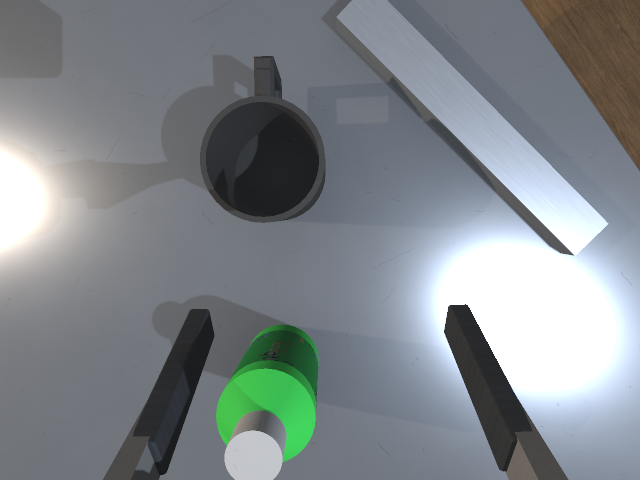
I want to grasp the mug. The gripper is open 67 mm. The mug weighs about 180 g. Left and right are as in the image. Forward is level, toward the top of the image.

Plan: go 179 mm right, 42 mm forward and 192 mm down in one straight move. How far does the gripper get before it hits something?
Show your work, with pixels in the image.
Path of the gripper's tip: [328, 320] to [558, 199]
Height above the table: 192 mm to 0 mm
After 238 mm, a finger hits the steel bar at [594, 210].
Answer: About 238 mm
